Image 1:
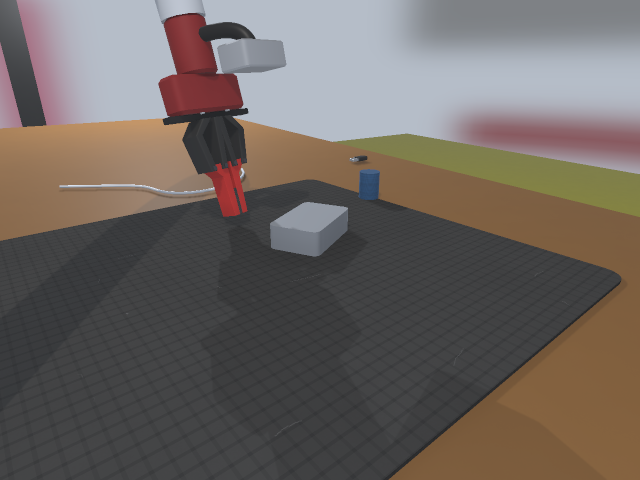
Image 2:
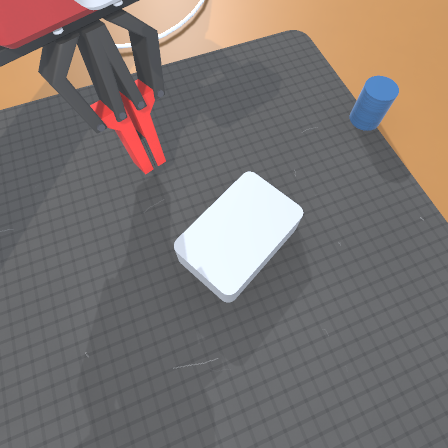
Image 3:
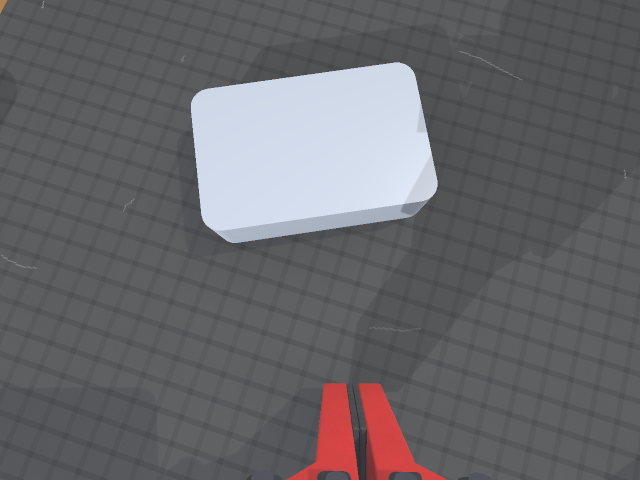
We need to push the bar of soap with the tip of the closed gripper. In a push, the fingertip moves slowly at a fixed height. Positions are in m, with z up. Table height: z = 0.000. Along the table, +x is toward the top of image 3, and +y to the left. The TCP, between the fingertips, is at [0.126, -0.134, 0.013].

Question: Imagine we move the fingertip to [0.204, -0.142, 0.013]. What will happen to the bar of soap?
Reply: It slides, and turns counterclockwise by about 20° (seen from above).

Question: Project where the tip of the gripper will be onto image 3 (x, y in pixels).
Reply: [372, 187]

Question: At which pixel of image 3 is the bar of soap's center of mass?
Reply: [312, 156]

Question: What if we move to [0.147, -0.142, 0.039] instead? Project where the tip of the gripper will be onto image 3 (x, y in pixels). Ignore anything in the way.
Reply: [387, 352]

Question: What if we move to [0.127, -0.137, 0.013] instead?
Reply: [361, 406]
